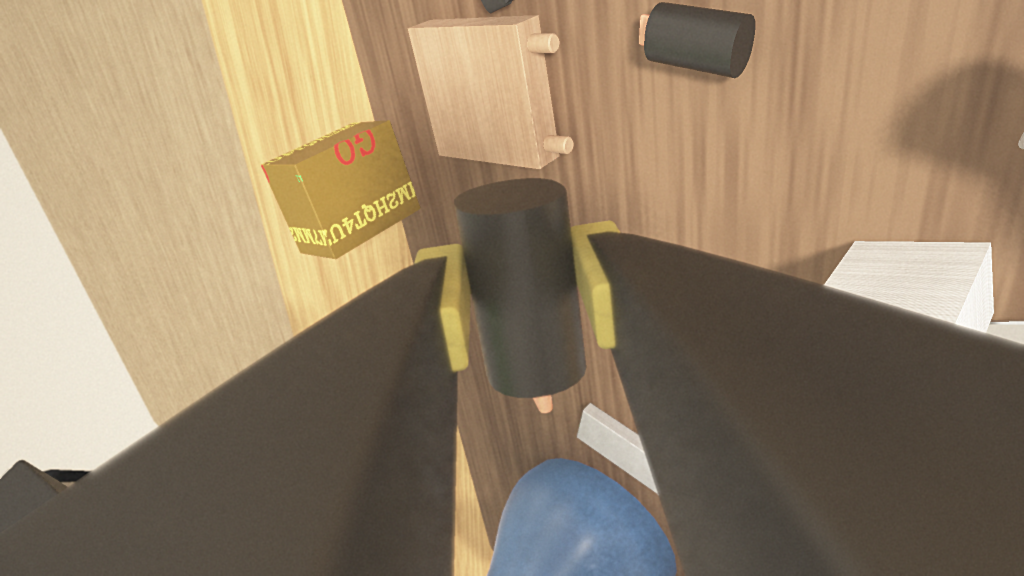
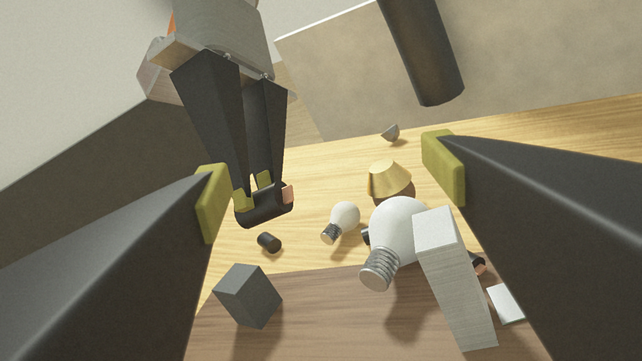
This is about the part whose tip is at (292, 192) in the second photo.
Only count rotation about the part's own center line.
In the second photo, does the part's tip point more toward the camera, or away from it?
toward
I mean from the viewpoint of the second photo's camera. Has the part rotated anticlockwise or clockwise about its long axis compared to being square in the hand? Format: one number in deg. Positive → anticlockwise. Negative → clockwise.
-11
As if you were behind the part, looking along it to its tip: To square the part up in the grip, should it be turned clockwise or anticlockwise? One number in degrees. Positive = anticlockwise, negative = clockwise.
-11
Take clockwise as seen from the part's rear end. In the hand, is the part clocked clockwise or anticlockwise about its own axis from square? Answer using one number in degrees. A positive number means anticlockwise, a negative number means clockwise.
11
